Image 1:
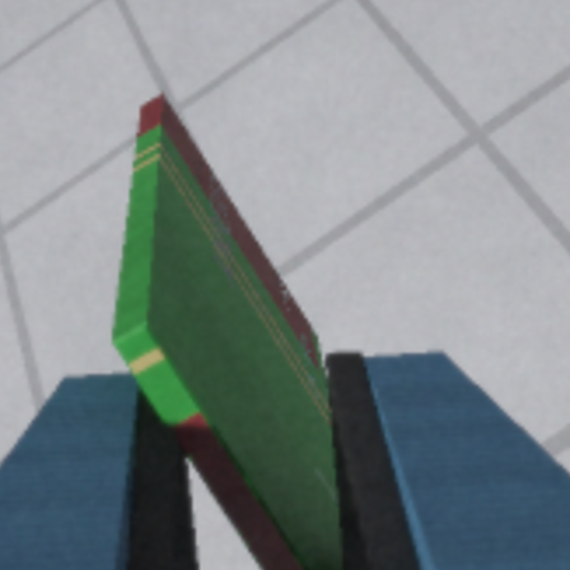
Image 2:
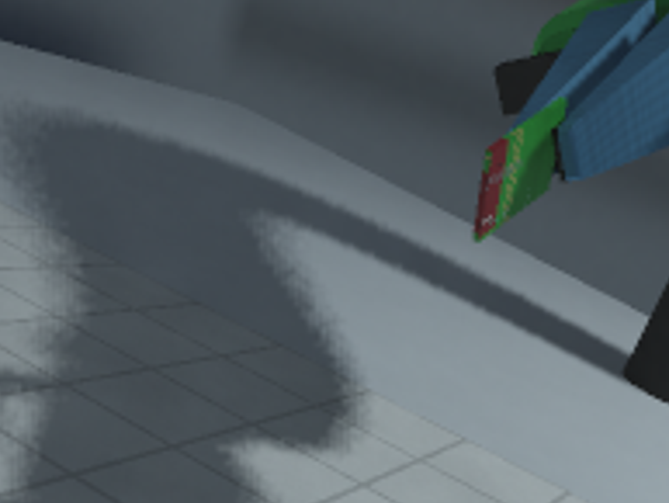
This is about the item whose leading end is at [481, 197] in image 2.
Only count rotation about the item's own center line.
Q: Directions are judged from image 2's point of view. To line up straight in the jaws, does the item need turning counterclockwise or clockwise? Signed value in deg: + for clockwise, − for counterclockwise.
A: -26
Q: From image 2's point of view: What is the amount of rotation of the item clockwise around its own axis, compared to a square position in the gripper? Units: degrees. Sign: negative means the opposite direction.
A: 26
